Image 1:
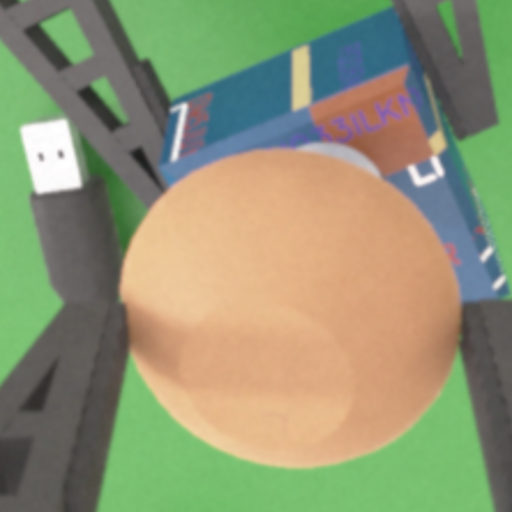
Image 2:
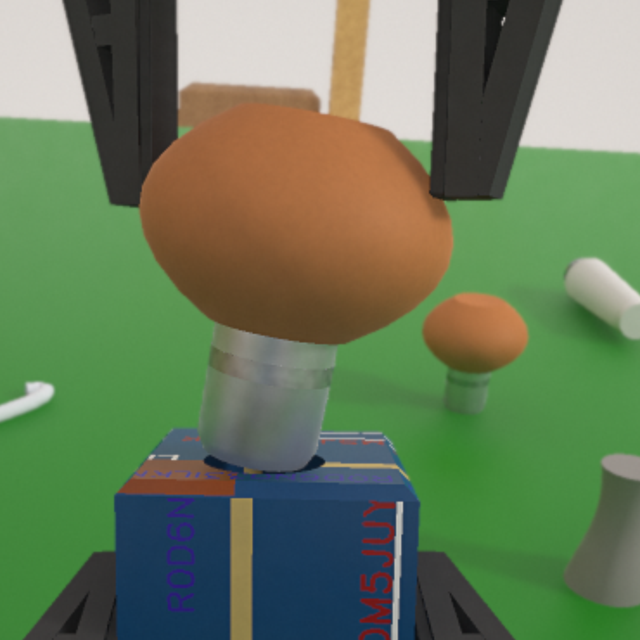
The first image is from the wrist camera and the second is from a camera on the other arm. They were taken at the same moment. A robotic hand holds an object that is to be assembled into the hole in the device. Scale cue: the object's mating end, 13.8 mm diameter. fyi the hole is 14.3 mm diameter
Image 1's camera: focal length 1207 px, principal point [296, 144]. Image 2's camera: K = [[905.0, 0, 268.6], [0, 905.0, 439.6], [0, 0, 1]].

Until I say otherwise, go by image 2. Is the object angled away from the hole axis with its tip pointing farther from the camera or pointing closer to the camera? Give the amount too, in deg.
5 degrees farther
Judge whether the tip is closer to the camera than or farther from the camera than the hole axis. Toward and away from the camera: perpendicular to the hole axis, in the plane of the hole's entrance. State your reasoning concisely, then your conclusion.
Image 2: tip at [254, 453], hole at [264, 460]
Image 1: tip at [330, 189], hole at [329, 203]
Let g be the gap along the axis, d the offset away from image 2's camera, and s the offset to the right in image 2
s ≈ -1.1 mm
In image 2 it looks 0.8 mm out along the axis: 0.98 g + 0.21 d = 0.8
In image 1 it looks -1.6 mm out along the axis: 0.48 g + 0.81 d + 0.35 s = -1.6
Solving: g = 1.3 mm, d = -2.3 mm
Final answer: Closer
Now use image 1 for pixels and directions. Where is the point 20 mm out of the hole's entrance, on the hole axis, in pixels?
[335, 296]
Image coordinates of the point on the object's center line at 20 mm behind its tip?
[299, 280]
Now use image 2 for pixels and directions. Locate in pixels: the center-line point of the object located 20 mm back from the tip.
[286, 278]
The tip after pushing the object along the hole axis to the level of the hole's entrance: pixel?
[254, 464]
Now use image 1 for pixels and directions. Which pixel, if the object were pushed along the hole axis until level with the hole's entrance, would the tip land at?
[330, 184]
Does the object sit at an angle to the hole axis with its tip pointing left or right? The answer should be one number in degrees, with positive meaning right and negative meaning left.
11
